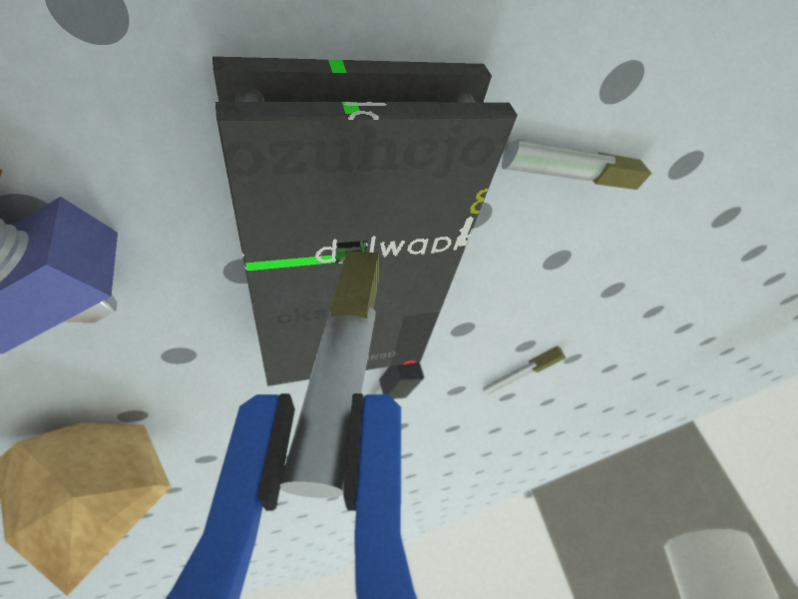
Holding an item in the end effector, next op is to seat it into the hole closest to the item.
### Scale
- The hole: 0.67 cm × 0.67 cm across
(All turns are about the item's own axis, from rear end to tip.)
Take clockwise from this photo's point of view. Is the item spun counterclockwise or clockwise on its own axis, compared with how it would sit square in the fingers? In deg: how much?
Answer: 0°
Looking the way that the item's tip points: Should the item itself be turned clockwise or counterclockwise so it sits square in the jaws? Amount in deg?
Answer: 0°
